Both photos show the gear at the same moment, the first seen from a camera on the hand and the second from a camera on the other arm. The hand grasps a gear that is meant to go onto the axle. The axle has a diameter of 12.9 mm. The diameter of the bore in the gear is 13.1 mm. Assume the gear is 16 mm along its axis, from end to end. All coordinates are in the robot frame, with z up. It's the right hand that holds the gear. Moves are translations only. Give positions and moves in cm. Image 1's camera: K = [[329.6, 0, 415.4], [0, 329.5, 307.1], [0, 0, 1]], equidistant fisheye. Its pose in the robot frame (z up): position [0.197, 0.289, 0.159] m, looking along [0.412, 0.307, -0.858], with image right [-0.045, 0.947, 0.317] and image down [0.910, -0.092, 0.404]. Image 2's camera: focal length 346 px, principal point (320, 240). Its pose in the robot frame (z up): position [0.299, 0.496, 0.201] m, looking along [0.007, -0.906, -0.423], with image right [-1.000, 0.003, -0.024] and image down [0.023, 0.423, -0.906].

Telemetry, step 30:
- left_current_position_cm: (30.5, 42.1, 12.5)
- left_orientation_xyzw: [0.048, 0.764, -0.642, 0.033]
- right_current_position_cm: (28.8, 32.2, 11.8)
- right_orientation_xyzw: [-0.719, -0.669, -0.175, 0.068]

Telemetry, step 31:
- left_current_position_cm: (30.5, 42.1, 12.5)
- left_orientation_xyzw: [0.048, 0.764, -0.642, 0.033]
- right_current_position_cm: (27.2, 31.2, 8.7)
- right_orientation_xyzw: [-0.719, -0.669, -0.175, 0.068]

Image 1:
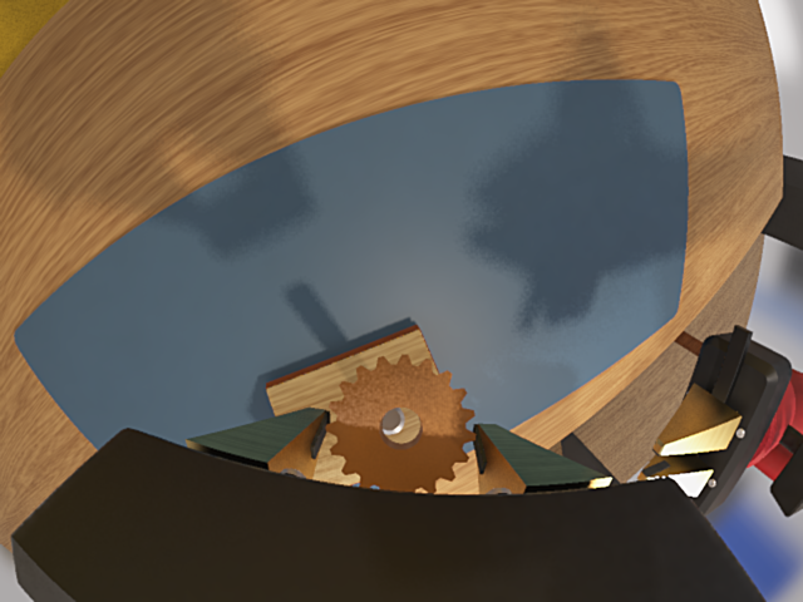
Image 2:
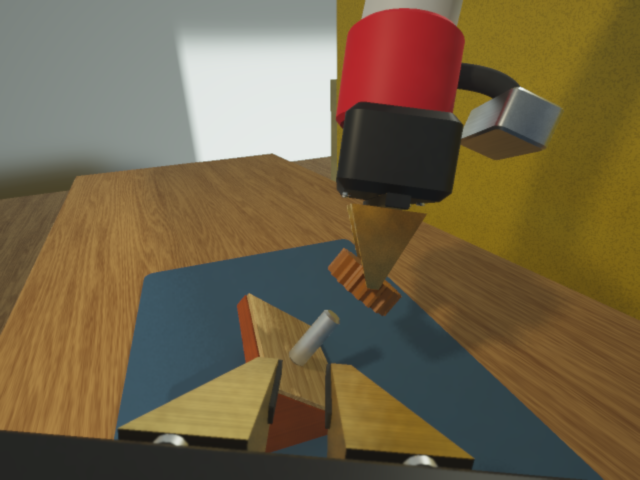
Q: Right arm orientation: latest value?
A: [-0.719, -0.669, -0.175, 0.068]
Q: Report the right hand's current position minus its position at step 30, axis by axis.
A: (-1.6, -1.0, -3.1)
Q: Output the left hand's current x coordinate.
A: 30.5
